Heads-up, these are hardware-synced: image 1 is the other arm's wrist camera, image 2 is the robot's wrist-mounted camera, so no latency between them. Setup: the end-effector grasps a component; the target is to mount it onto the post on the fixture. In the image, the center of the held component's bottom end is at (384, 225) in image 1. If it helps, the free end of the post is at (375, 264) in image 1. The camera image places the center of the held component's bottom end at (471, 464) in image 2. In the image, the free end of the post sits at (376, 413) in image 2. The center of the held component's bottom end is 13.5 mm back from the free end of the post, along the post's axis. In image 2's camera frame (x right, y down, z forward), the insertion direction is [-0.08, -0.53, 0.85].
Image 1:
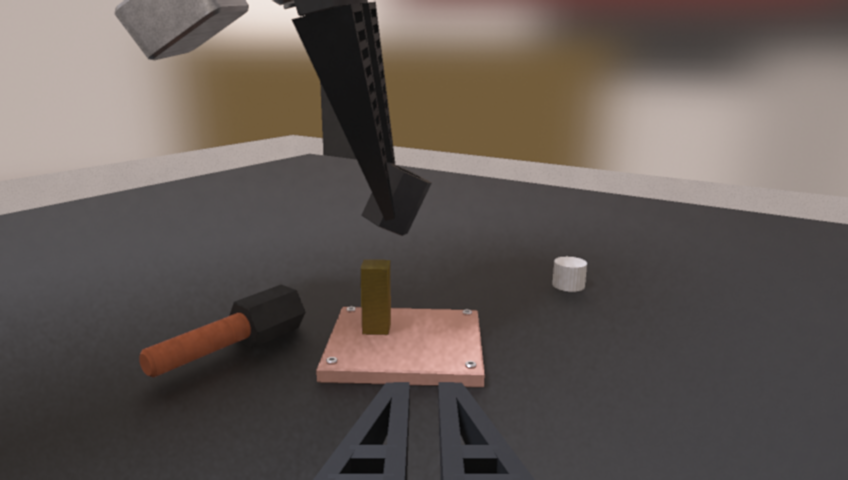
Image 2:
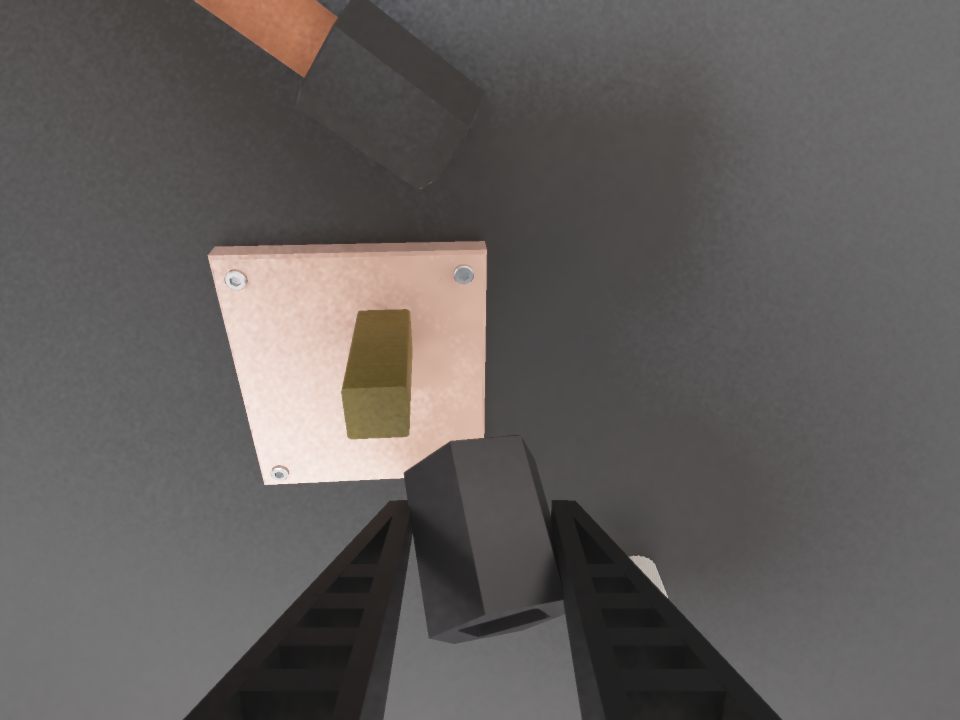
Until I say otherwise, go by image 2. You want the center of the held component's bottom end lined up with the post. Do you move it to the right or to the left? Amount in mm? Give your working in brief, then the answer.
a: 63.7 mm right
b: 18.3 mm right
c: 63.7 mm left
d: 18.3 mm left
Leading end at (471, 464), post at (376, 413)
Gap along the axis ≈ 13.5 mm
Pushed straight on, it lands at (466, 419)
Its miss has a component of 90.7 px to the right
Scale that way ≈ 4.96 px/mm
Offset = 90.7 / 4.96 = 18.3 mm
Final answer: d

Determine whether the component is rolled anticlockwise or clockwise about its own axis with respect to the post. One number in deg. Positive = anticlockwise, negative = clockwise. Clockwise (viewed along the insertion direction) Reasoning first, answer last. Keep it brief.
Across its leading end, its midline runs from (415, 481) to (527, 446)
Matched to the post, that would run from (411, 474) to (528, 454)
So it's rolled about 20° anticlockwise
Final answer: 20

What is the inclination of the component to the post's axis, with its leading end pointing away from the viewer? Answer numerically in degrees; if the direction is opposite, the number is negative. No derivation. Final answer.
-24

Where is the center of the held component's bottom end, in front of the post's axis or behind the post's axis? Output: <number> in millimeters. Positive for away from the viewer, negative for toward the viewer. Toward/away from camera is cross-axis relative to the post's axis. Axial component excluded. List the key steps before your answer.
Image 2: leading end at (471, 464), post at (376, 413)
Image 1: leading end at (384, 225), post at (375, 264)
Let g be the gap along the axis, d the offset away from image 2's camera, and s the offset to the right in image 2
s ≈ 18.3 mm
In image 2 it looks 7.7 mm out along the axis: 0.61 g + 0.79 d - 0.1 s = 7.7
In image 1 it looks 18.8 mm out along the axis: 0.94 g - 0.06 d + 0.34 s = 18.8
Solving: g = 13.5 mm, d = 1.6 mm
Final answer: 1.6

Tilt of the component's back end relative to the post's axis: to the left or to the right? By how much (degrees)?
9° right

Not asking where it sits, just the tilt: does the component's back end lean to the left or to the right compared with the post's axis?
Right
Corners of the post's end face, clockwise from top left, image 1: (363, 259), (390, 259), (387, 269), (359, 268)
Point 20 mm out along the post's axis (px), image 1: (374, 222)
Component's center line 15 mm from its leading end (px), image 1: (397, 197)
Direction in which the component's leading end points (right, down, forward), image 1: [-0.43, 0.89, 0.15]
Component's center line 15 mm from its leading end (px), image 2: (488, 544)
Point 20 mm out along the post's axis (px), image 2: (368, 484)
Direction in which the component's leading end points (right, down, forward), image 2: [-0.21, -0.82, 0.53]
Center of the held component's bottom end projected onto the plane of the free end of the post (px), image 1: (385, 251)
